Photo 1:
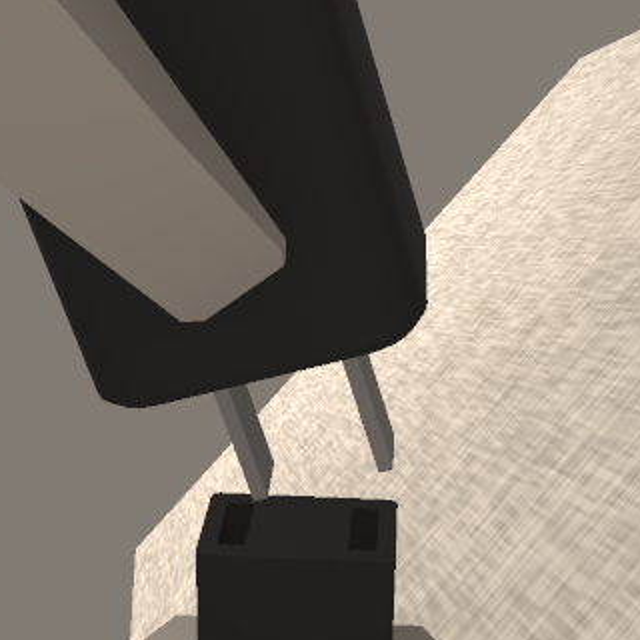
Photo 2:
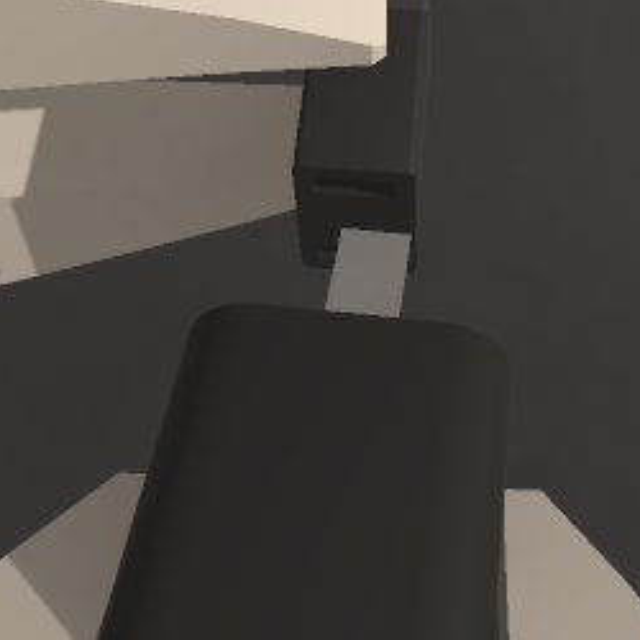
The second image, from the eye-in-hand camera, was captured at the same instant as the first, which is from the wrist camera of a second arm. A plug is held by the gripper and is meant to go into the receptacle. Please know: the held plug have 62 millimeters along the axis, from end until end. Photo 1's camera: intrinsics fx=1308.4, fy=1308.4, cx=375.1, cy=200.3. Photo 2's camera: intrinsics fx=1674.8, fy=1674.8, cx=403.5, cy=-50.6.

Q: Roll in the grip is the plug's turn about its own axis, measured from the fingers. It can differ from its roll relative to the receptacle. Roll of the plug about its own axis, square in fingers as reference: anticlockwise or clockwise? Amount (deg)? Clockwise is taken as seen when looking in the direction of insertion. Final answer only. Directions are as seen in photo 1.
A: 1 degree clockwise
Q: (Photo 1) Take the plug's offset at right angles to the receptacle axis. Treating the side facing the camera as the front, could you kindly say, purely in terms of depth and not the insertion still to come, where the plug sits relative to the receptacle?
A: Behind it
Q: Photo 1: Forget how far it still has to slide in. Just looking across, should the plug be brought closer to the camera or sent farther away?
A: closer
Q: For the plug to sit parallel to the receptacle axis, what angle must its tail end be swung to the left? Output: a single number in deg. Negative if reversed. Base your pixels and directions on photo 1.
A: -18
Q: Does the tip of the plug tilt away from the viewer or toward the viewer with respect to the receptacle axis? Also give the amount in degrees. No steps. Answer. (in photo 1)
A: 1 degree away
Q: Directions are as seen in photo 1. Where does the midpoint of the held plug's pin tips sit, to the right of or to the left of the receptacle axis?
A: right
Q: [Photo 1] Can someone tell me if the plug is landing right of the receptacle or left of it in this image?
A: It's landing right of it.
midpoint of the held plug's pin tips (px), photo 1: x=325, y=470
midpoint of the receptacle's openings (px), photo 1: x=300, y=526
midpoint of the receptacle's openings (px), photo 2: x=356, y=222
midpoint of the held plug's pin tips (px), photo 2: x=375, y=284
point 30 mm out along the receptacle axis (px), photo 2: x=324, y=539
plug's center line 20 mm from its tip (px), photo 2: x=345, y=455
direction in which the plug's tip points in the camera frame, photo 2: [0.11, -0.55, 0.83]
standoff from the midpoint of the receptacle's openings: 5.1 mm
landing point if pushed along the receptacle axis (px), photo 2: x=379, y=235
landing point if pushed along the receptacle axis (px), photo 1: x=325, y=515
